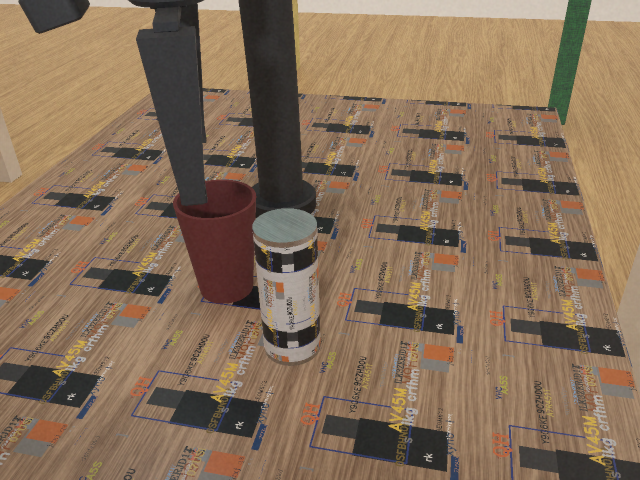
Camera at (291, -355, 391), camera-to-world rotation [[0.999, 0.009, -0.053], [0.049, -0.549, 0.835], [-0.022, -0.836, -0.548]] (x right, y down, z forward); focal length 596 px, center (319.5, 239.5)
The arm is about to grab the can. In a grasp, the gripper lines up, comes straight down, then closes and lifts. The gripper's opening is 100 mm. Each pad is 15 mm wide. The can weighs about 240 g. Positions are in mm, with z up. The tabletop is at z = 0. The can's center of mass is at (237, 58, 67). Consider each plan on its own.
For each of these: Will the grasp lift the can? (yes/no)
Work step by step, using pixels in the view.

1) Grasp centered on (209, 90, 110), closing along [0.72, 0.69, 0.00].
Open fingertips: (210, 250) and (302, 209)
Their height above the table: 110 mm
Way in: clear.
Between the pads: nothing. They close 7 mm to the side of it.
Answer: no

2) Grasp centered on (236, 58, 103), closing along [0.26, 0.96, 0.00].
Open fingertips: (263, 290) and (305, 225)
Their height above the table: 103 mm
Way in: clear.
The fingers overlap it by 31 mm from their tips.
Width at the pads: 52 mm
Once gripped, the pads press on it head-on.
Weight: about 240 g
Center of mass: (288, 289), 1 mm horizontally from the middle of where it's gripped
The pads can hold that.
Answer: yes

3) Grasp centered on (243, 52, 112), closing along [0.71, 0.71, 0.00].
Open fingertips: (244, 276) and (336, 229)
Their height above the table: 112 mm
Way in: clear.
The fingers overlap it by 22 mm from their tips.
Width at the pads: 52 mm
Once gripped, the pads press on it head-on.
Weight: about 240 g
Center of mass: (288, 289), 9 mm horizontally from the middle of where it's gripped
The pads can hold that.
Answer: yes
